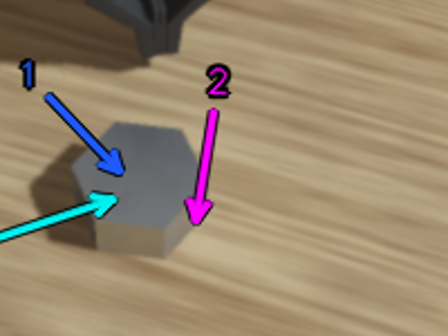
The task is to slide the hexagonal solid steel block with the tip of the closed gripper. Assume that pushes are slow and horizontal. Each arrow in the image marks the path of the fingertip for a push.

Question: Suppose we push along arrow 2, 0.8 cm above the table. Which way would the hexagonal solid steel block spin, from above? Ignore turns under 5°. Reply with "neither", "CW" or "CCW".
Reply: CW

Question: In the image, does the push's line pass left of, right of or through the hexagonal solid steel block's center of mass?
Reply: Right of it

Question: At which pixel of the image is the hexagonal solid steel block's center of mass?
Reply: (140, 189)

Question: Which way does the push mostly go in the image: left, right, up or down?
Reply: down
